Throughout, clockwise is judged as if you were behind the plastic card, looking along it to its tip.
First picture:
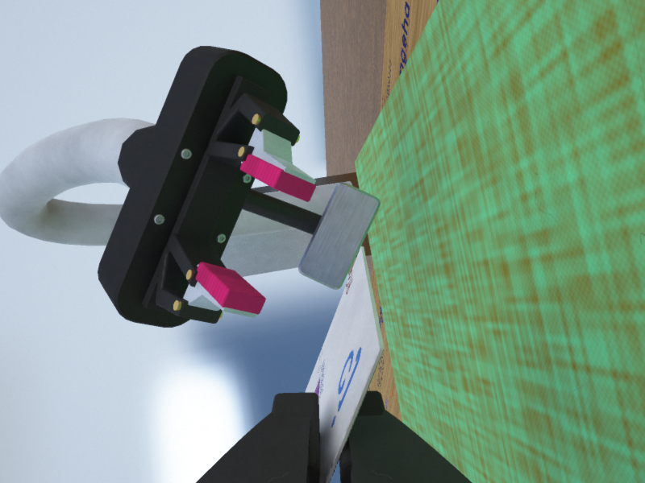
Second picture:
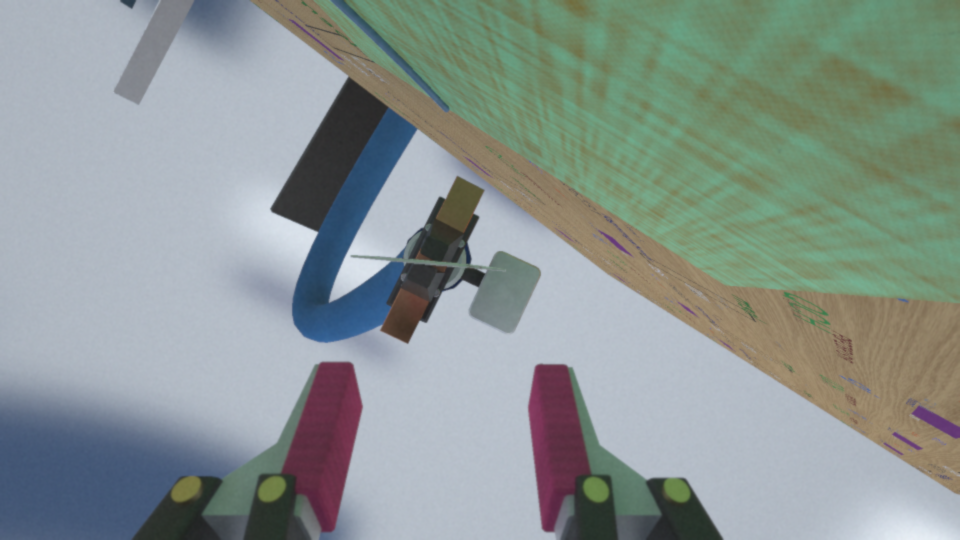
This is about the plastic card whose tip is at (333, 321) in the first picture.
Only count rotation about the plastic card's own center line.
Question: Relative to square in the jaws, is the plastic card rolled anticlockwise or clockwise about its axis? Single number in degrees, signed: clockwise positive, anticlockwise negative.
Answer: 21
